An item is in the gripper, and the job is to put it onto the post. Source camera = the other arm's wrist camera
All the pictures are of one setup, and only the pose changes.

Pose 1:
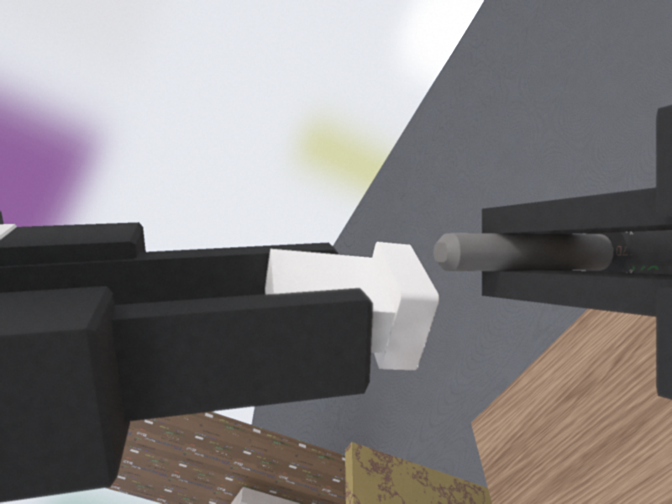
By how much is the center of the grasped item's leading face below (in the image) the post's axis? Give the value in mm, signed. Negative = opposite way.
+11.7

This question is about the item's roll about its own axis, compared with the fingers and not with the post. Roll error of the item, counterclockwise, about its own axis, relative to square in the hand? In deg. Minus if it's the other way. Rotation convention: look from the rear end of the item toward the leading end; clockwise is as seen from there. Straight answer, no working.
-11

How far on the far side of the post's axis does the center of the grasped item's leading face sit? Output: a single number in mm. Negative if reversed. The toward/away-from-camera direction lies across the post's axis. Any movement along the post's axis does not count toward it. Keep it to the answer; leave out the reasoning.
+3.0

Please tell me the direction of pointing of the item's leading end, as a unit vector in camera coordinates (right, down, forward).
[0.97, 0.09, 0.21]

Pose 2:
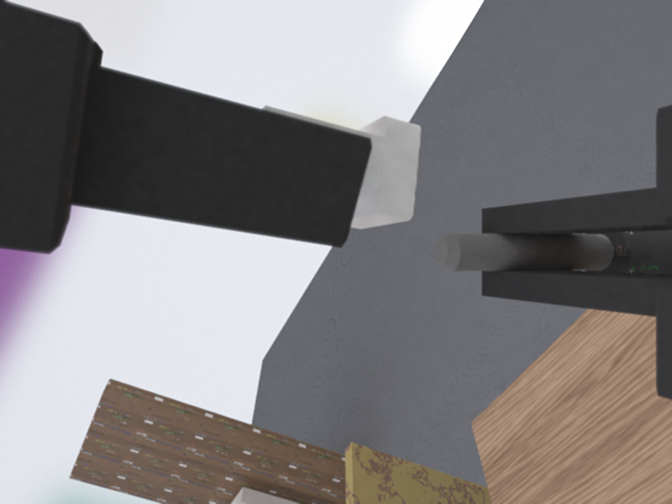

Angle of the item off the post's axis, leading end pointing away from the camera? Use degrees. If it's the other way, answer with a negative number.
+12

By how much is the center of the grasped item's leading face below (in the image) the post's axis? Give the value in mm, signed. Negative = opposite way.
-15.4

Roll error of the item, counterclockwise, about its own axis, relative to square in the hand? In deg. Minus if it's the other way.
+21

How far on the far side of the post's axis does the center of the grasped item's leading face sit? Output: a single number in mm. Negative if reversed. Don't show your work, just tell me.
+1.5

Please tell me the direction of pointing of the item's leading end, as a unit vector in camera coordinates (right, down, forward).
[0.89, 0.14, 0.42]

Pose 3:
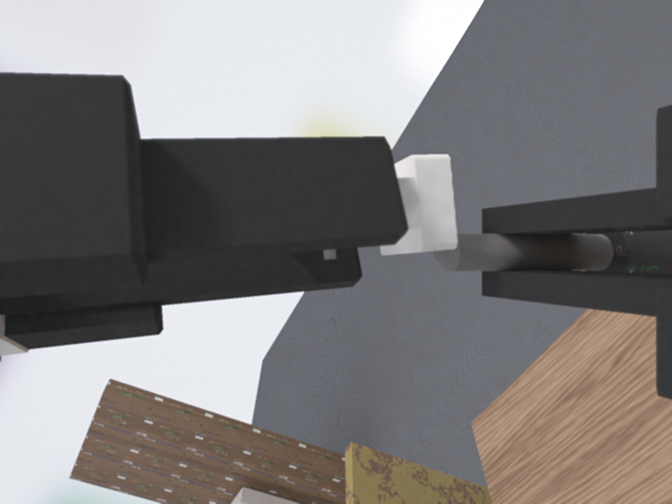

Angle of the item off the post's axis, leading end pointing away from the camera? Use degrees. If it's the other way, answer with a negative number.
+4

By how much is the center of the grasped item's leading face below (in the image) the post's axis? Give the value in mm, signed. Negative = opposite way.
-10.0

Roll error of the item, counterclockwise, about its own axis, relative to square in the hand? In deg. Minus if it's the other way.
-17

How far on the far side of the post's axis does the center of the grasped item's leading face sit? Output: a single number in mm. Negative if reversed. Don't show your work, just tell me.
+2.3

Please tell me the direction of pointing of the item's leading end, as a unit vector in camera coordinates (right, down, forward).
[0.96, -0.07, 0.29]

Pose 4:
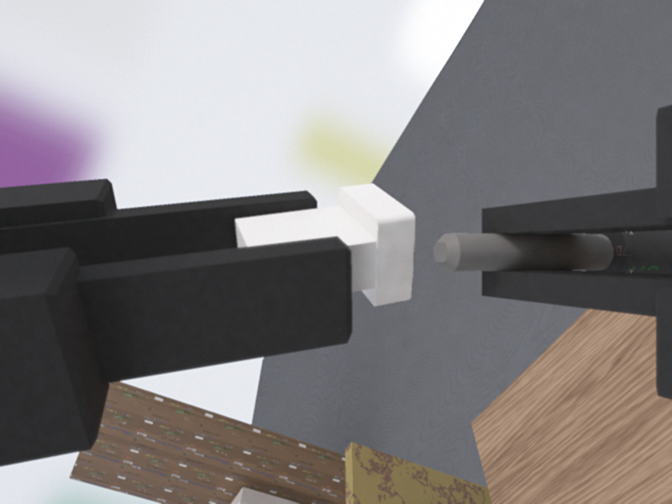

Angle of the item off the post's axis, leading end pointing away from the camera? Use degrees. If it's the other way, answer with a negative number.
+5

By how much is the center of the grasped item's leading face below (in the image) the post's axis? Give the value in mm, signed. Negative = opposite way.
-2.9

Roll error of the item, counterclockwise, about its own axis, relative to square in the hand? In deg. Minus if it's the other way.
0

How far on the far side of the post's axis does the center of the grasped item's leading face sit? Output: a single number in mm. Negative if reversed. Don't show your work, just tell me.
+1.8

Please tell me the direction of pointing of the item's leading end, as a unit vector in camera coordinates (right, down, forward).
[0.95, -0.15, 0.29]

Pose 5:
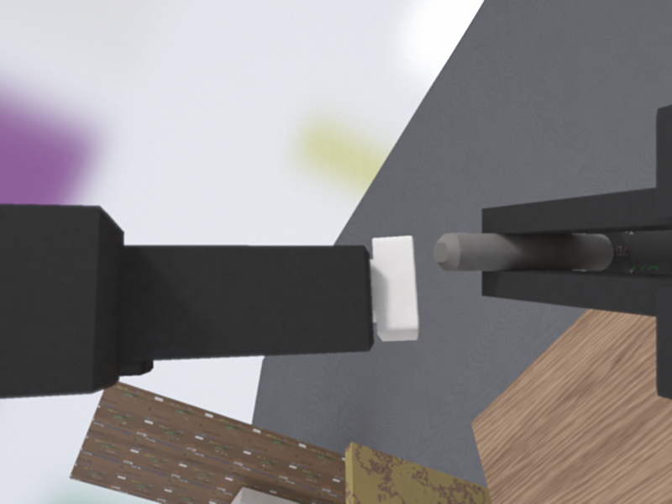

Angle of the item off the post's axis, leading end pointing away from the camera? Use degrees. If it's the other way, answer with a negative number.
-20

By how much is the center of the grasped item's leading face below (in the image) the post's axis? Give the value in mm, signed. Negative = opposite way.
+8.6

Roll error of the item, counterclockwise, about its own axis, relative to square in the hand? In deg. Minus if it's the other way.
+4

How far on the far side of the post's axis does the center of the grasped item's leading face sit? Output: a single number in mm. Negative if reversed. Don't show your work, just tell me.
-0.5

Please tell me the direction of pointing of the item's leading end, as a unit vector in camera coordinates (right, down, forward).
[0.99, -0.06, -0.13]

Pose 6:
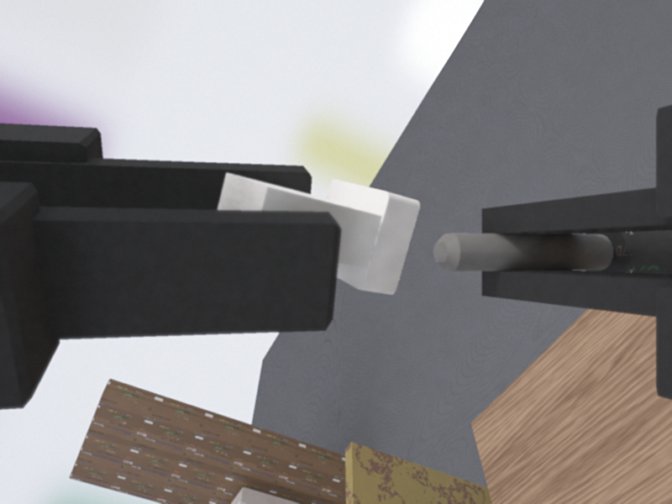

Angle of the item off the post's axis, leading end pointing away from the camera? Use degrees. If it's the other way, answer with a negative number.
+20

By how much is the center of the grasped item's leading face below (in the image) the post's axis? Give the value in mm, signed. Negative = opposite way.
-3.2

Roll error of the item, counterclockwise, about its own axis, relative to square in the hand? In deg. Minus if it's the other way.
+14

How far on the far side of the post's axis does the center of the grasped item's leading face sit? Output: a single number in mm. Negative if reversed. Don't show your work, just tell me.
+0.3

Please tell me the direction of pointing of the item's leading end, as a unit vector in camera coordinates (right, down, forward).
[0.83, 0.16, 0.53]

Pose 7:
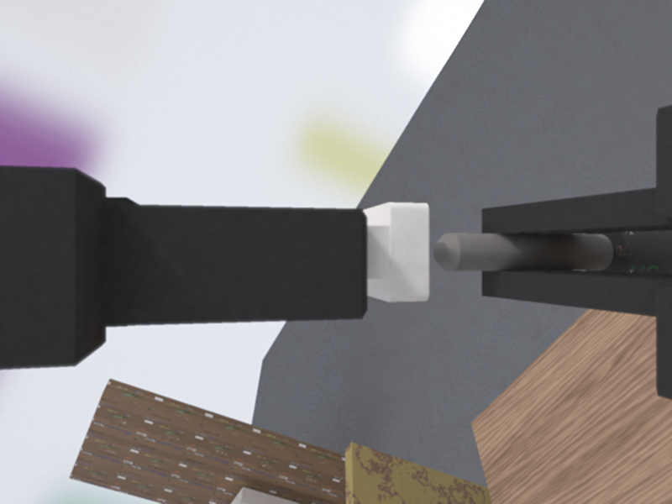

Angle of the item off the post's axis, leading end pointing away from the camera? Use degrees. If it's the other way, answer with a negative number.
0

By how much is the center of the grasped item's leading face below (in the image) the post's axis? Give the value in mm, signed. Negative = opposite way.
0.0

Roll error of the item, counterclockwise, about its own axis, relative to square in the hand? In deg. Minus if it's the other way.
0

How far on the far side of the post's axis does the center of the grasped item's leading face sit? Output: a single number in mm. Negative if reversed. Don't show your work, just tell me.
0.0

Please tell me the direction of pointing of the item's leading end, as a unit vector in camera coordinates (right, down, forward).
[0.98, 0.00, 0.21]

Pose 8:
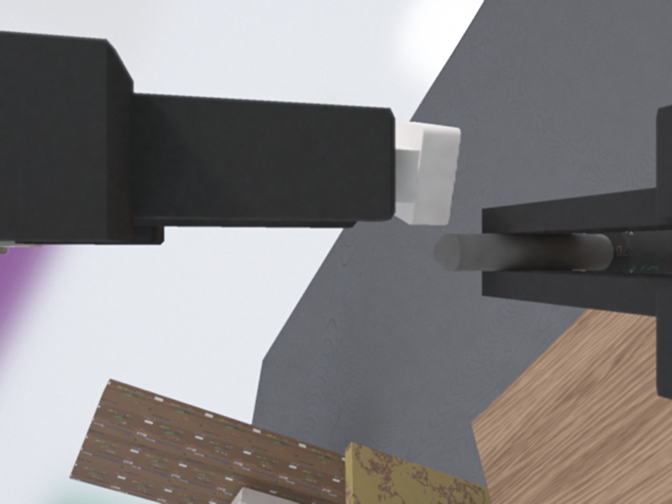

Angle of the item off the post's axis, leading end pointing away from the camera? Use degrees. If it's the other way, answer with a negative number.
+3

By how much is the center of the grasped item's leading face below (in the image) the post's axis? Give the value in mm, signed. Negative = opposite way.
-17.9

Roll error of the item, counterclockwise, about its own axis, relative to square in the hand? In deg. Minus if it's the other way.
-17

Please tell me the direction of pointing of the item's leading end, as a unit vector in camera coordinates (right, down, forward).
[0.97, 0.00, 0.26]
